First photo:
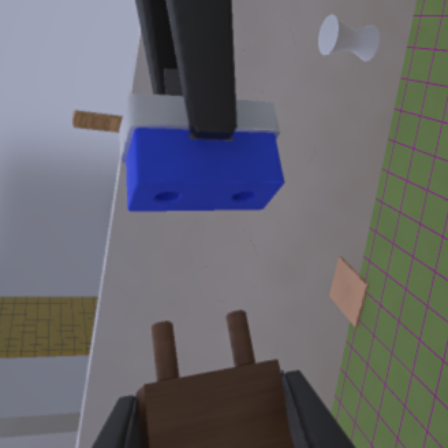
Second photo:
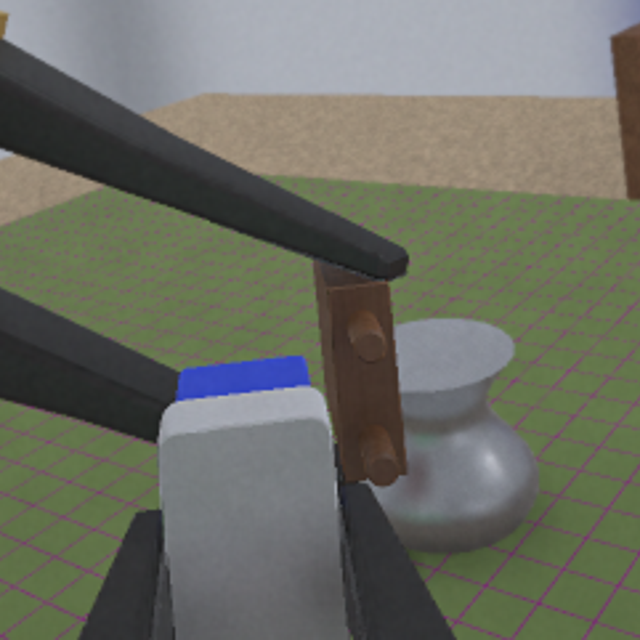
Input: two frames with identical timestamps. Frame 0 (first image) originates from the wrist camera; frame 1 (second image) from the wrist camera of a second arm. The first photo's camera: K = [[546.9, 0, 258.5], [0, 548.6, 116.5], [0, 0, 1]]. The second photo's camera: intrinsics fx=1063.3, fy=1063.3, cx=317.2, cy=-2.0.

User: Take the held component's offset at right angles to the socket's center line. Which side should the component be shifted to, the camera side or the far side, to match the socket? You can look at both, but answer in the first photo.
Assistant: The camera side, 21.3 mm.

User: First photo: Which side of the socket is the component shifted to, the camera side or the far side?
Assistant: The far side, 21.3 mm.

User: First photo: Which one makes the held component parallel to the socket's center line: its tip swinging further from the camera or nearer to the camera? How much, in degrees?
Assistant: further, 1.3 degrees

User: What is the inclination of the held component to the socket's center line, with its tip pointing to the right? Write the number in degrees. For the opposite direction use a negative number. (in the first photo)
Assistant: -3.1

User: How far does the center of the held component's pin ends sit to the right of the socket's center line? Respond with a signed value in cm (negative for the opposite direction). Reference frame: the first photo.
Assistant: -0.54

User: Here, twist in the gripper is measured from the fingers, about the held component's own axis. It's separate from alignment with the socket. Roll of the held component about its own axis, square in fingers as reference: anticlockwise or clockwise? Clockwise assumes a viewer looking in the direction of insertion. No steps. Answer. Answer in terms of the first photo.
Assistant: clockwise
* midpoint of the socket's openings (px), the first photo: (206, 197)
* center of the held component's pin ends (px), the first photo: (199, 317)
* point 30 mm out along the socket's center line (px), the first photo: (219, 309)
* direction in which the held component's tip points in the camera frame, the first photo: [-0.21, -0.85, 0.49]
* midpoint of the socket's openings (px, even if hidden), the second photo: (254, 494)
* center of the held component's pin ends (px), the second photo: (377, 409)
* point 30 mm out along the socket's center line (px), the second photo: (251, 412)
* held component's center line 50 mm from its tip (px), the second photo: (349, 330)
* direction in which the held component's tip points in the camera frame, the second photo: [0.07, -0.04, -1.00]
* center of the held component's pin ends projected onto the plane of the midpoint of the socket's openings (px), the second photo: (400, 481)
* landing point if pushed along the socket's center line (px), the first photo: (190, 227)

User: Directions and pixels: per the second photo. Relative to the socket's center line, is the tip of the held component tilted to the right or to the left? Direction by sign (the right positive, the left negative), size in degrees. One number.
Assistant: -0.1
